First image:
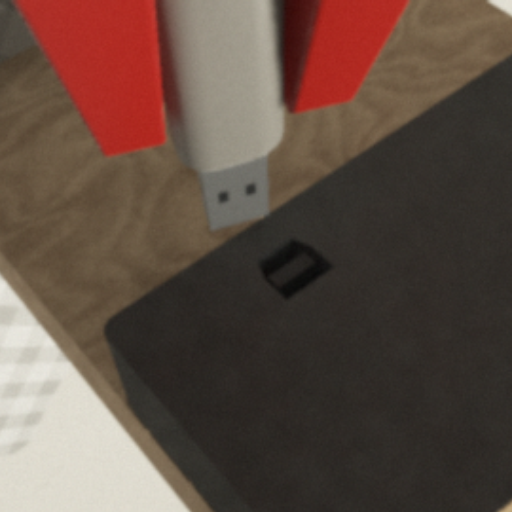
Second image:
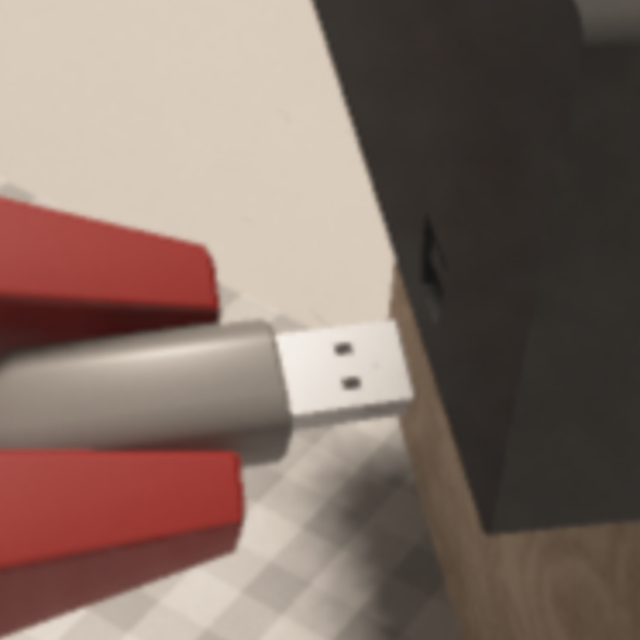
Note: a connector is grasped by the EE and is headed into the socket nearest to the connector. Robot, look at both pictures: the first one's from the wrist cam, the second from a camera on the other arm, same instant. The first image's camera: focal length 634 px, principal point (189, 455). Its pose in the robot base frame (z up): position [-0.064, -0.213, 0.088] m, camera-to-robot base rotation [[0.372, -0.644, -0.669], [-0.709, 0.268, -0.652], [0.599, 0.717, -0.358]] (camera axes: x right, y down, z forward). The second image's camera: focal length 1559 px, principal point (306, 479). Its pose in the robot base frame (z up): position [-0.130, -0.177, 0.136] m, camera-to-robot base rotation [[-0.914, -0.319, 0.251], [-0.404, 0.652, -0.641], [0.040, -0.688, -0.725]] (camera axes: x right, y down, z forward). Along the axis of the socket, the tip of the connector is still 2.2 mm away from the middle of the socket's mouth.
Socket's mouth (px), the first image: (292, 265)

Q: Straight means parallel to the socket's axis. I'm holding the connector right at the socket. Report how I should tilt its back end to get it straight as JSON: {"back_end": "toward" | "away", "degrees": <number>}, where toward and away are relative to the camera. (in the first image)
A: {"back_end": "away", "degrees": 3}

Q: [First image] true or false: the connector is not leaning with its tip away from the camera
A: false
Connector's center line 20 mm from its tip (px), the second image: (192, 401)
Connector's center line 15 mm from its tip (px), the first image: (223, 110)
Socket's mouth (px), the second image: (432, 271)

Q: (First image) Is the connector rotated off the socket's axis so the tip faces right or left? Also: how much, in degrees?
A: 3° right

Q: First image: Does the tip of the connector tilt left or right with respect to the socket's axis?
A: Right
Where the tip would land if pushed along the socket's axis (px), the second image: (420, 372)
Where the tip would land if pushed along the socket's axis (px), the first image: (233, 215)
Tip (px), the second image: (398, 373)

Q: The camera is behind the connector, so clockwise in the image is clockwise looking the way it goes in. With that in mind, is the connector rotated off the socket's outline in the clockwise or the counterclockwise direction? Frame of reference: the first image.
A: It's rotated off in the clockwise direction.

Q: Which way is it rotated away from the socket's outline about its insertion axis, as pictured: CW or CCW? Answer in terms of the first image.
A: CW
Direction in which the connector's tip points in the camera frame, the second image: [0.97, -0.14, 0.20]
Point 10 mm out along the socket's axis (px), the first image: (297, 209)

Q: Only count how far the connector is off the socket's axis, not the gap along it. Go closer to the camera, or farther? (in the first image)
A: Closer.

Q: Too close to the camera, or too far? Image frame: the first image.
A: Too far.
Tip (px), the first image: (233, 203)

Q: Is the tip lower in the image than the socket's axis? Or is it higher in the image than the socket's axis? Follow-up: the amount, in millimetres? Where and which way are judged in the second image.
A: 9.2 mm lower

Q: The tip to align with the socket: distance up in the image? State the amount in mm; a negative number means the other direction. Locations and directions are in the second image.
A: +9.2
